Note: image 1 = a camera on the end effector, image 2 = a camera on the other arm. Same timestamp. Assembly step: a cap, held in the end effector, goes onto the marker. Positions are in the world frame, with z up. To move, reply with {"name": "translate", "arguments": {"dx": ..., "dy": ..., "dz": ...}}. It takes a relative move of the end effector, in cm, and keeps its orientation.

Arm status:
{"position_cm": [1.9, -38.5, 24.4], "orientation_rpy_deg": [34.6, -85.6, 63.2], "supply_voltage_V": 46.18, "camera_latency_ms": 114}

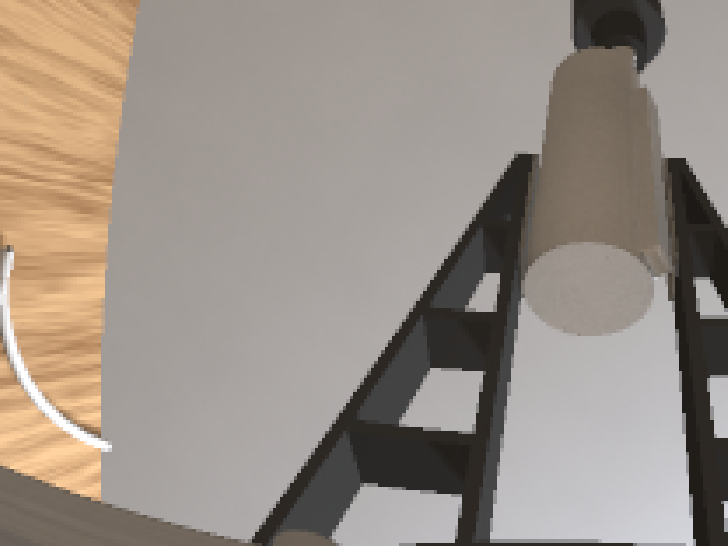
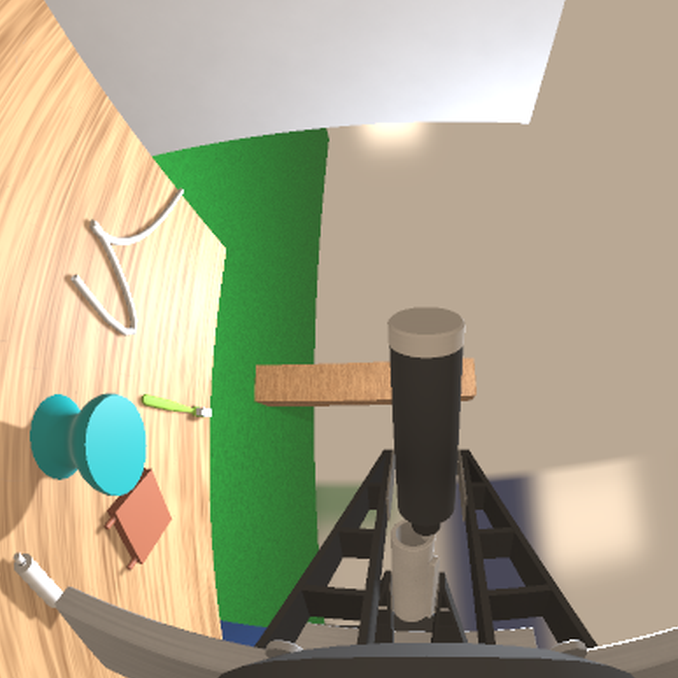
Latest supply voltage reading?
46.18 V
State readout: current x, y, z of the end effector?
[1.9, -38.5, 24.4]
